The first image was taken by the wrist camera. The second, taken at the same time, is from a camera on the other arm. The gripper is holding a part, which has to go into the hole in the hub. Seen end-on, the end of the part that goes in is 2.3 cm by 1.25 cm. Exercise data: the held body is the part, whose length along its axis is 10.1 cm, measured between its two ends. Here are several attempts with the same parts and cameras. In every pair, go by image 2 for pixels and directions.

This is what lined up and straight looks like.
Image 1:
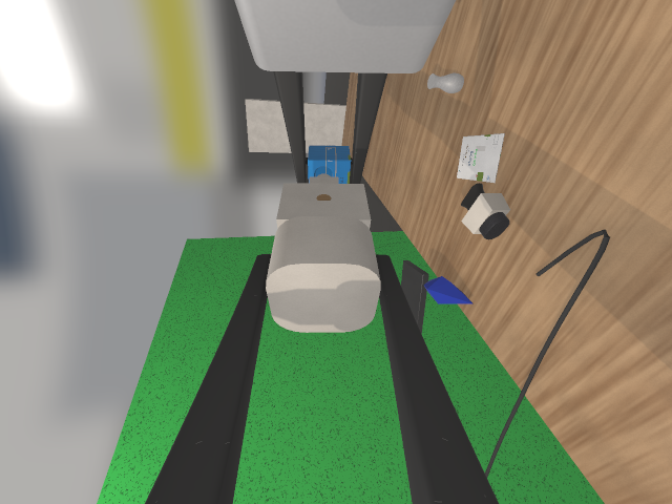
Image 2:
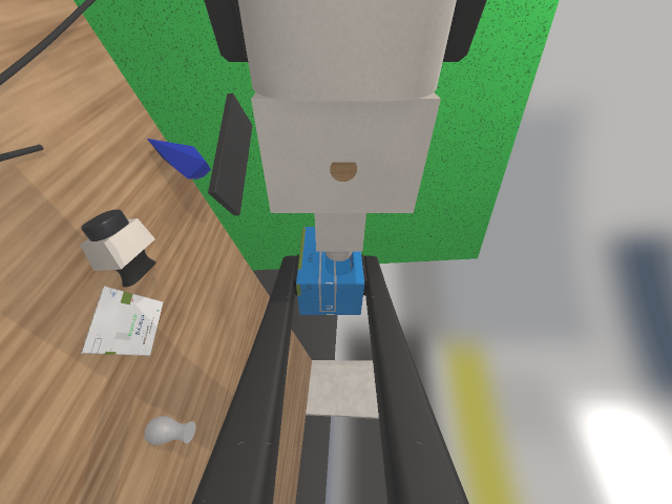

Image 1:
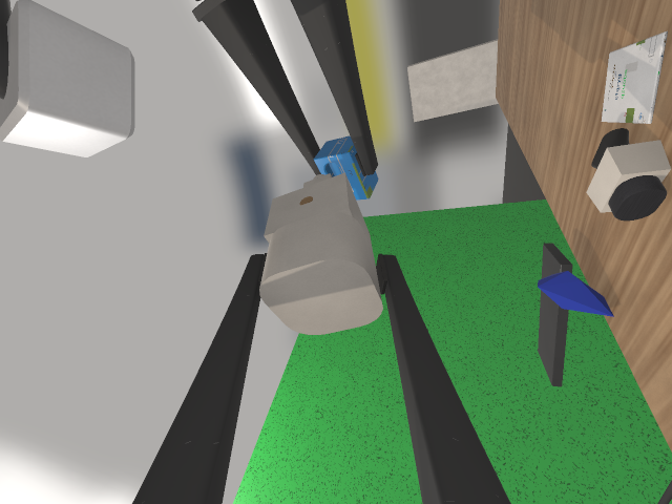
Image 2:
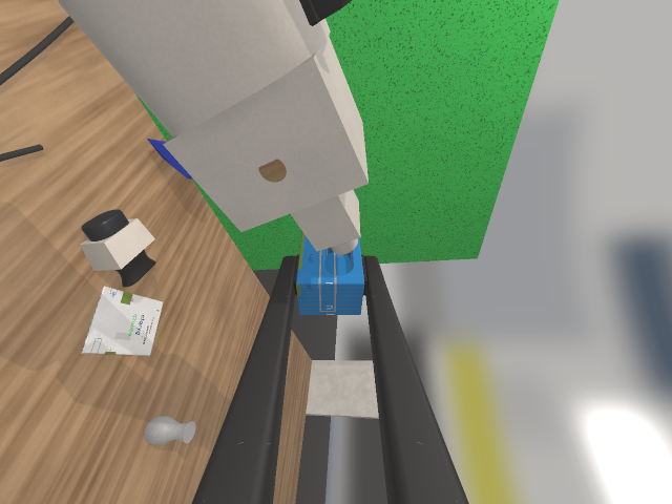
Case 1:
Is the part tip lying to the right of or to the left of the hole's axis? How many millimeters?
Right, 3.3 mm
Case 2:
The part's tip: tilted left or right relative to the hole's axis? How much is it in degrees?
Right, 26 deg
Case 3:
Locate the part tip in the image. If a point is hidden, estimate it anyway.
(345, 237)
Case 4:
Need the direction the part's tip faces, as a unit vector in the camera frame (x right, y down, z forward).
[0.43, 0.67, 0.60]

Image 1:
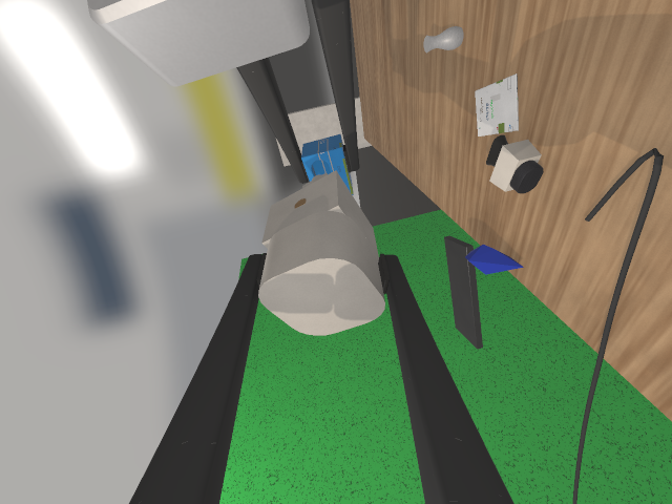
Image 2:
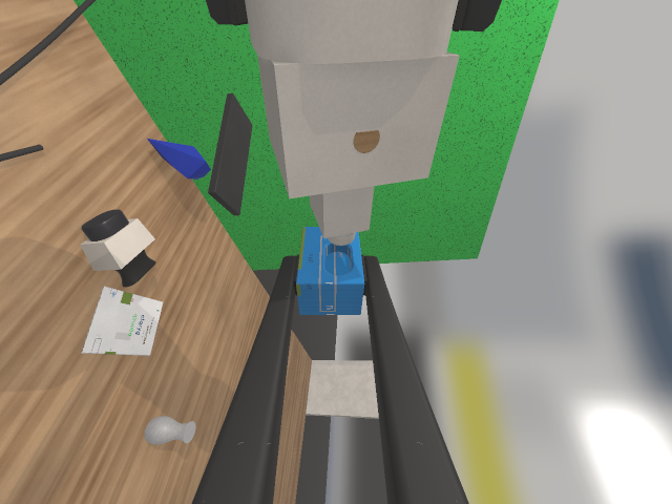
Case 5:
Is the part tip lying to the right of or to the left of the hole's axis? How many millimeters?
Left, 0.5 mm
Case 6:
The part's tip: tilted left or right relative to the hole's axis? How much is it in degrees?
0 deg
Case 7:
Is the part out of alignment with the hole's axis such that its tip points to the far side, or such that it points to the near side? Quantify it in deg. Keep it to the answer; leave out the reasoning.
0 deg
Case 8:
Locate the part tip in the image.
(337, 229)
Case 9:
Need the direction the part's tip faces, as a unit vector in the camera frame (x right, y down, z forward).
[0.00, 0.74, 0.67]

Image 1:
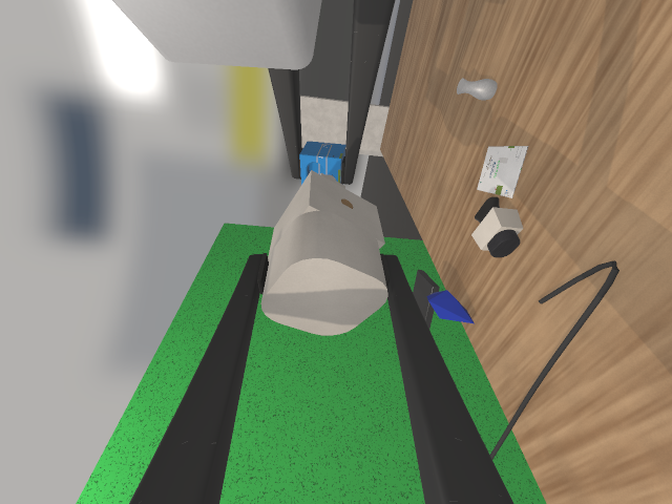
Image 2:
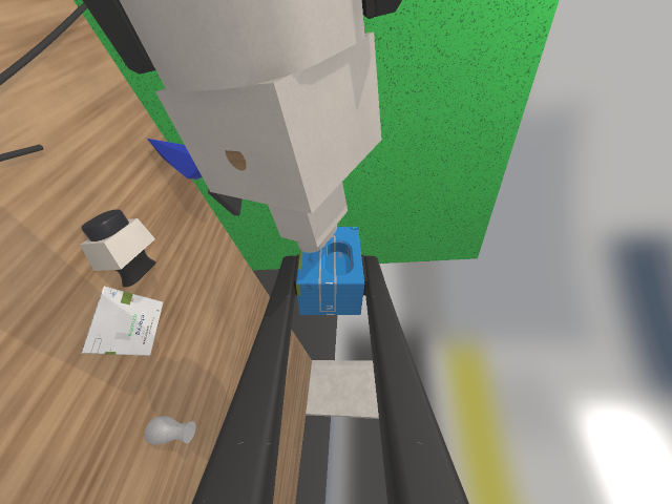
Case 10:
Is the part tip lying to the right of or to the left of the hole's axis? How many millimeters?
Left, 9.1 mm
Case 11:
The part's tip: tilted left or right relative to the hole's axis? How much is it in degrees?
Right, 11 deg
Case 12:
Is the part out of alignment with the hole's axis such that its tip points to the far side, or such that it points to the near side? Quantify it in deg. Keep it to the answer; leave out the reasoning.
0 deg
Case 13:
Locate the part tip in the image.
(318, 236)
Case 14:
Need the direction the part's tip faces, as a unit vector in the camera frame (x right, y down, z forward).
[0.19, 0.73, 0.66]
